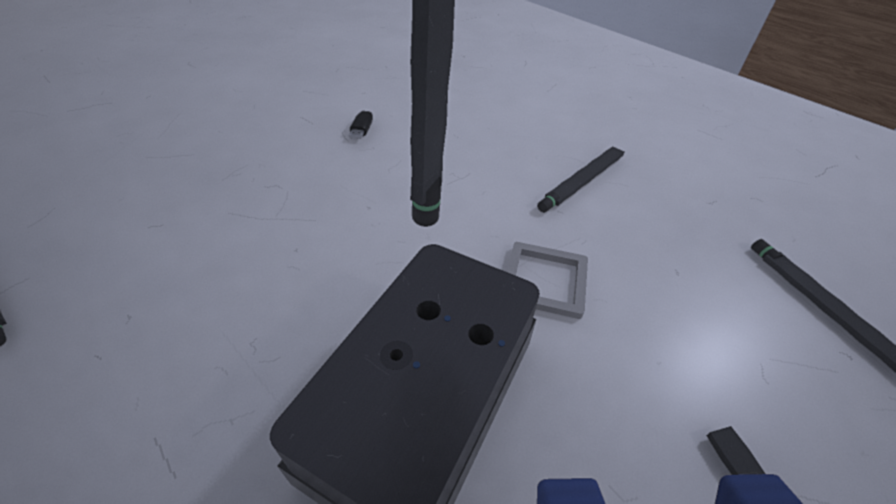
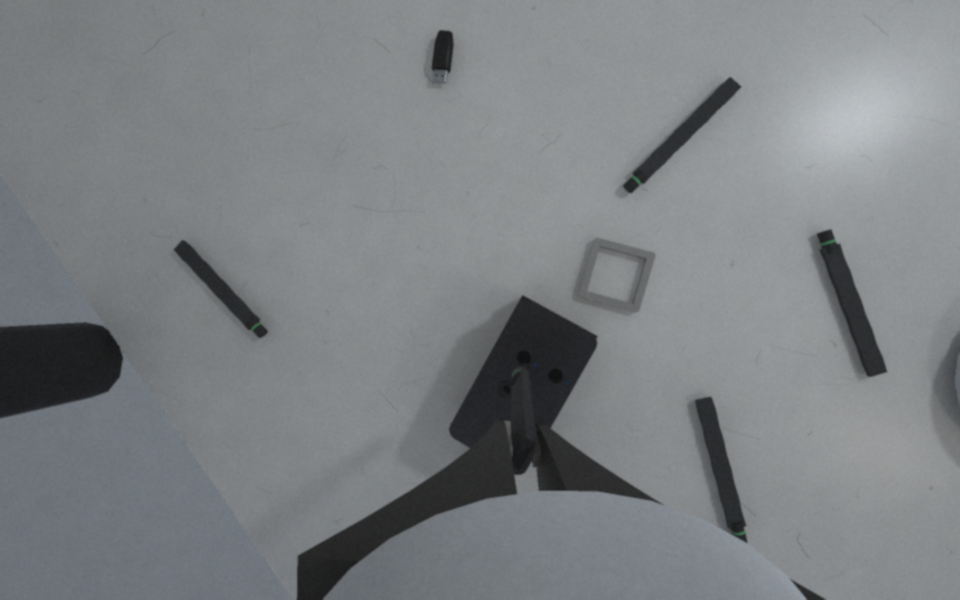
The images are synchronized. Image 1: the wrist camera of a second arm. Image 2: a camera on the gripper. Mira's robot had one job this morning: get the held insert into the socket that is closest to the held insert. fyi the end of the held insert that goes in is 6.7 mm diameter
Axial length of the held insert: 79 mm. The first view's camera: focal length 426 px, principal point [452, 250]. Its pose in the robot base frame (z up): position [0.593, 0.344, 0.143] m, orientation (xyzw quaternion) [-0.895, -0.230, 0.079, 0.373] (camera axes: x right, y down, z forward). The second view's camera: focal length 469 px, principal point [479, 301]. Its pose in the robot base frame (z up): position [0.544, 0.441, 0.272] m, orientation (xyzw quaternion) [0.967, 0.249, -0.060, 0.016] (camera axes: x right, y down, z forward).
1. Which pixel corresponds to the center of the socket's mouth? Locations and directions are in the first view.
[428, 310]

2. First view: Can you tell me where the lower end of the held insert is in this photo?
[425, 217]

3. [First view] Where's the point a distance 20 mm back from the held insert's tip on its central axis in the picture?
[428, 150]

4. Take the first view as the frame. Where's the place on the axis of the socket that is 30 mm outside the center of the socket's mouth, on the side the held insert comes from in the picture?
[427, 240]

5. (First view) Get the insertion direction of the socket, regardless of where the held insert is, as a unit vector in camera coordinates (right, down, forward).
[-0.03, 0.70, 0.71]

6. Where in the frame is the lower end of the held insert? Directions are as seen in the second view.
[520, 374]

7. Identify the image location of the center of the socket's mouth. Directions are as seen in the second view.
[523, 358]

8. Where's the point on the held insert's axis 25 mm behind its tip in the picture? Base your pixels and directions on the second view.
[520, 391]

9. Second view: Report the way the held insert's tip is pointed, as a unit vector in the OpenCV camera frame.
[0.08, -0.10, 0.99]

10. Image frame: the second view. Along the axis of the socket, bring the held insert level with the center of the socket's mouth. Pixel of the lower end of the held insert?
[523, 362]

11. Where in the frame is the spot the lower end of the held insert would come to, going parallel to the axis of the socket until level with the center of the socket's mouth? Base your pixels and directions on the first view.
[427, 315]

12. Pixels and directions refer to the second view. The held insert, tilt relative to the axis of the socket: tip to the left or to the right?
Left

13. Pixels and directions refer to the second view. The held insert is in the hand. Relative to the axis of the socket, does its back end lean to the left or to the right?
Right

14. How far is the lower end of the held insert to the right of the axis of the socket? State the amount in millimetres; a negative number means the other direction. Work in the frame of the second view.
-0.3

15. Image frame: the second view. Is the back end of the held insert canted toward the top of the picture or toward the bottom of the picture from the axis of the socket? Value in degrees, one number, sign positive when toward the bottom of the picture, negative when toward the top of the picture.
6

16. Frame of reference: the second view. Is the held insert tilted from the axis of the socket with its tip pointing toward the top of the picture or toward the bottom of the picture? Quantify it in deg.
Up, 6°

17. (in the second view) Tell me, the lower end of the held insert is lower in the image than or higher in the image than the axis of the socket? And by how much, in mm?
Lower, 2.0 mm

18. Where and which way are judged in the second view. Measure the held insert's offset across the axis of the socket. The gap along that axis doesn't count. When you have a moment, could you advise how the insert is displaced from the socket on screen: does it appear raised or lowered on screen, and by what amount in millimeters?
Lowered, 2.0 mm
